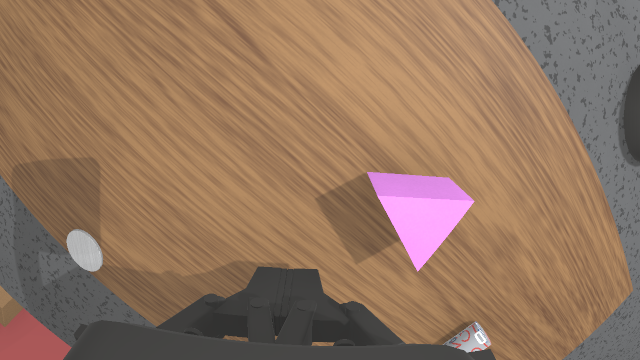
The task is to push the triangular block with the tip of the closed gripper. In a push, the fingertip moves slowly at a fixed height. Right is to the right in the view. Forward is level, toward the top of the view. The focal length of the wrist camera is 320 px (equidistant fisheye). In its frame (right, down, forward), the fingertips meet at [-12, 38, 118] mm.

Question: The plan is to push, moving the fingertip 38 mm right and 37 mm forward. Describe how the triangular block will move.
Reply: It slides, and turns clockwise by about 35° (seen from above).

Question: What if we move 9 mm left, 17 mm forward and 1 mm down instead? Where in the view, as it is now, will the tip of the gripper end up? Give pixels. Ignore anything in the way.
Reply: [262, 239]
